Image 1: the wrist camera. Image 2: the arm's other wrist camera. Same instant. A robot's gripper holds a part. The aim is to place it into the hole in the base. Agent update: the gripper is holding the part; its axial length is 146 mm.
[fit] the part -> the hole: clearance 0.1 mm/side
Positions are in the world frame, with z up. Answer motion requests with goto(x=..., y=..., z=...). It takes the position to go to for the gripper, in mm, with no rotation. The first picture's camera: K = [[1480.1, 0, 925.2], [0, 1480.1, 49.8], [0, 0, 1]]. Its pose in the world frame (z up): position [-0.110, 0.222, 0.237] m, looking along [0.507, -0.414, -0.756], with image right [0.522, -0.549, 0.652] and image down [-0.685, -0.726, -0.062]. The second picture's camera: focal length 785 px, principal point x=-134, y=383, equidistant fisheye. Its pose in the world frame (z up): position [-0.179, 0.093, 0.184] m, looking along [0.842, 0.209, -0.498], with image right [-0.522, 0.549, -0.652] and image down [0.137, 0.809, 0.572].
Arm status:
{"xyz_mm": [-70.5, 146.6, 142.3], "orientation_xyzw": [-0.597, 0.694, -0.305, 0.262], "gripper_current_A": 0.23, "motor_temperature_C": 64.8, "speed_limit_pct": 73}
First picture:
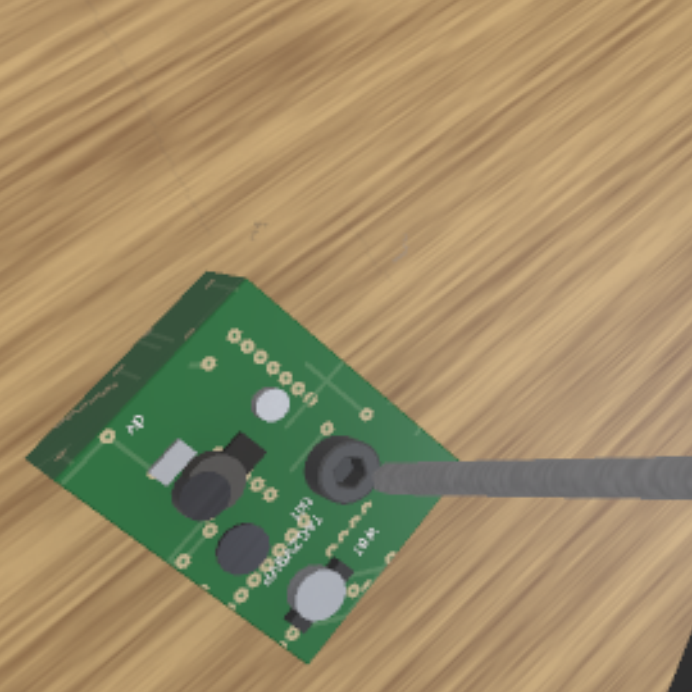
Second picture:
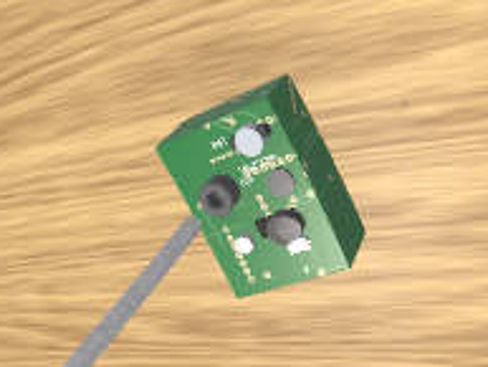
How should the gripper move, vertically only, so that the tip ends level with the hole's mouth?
goto(x=-70.5, y=146.6, z=131.2)

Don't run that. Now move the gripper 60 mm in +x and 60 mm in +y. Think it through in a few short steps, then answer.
Now at [-70.5, 146.6, 142.3]
Move by [60.0, 60.0, 0.0]
x: -70.5 + 60.0 = -10.5
y: 146.6 + 60.0 = 206.6
z: 142.3 + 0.0 = 142.3
=> goto(x=-10.5, y=206.6, z=142.3)
